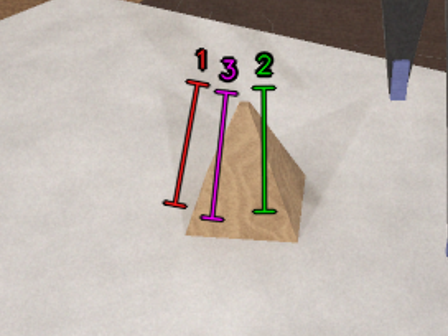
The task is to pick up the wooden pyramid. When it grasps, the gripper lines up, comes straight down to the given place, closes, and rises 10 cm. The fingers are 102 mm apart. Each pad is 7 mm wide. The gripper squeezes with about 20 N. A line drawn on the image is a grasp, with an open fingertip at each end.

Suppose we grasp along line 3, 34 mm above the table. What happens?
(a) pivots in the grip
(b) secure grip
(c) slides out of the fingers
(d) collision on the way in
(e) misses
b
